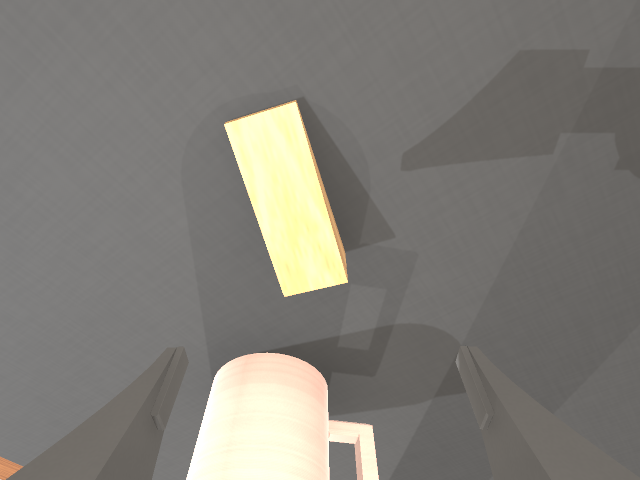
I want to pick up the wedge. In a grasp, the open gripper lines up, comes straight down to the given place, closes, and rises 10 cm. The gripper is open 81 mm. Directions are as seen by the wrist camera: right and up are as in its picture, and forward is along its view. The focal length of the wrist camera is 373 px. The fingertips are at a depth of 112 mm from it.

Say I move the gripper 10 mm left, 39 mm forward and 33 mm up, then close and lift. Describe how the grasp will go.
The fingers miss it, and close on air.

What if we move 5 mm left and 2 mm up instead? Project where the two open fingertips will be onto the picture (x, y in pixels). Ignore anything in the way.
(170, 347) and (440, 346)

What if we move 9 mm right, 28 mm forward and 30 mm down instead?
(238, 411) and (455, 410)
